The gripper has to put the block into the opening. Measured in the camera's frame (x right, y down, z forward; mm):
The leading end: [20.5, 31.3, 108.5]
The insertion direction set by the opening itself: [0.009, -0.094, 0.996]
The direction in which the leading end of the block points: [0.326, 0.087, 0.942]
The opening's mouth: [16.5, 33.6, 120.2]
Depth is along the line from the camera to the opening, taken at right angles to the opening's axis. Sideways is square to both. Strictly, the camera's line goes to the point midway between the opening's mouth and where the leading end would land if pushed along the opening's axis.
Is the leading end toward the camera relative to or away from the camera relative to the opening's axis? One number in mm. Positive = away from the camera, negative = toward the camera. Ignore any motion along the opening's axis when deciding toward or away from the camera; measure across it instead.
-1.5
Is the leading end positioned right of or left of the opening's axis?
right
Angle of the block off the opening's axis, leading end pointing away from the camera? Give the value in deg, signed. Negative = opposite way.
17
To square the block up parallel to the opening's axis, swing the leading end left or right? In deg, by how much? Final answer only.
left, 13°
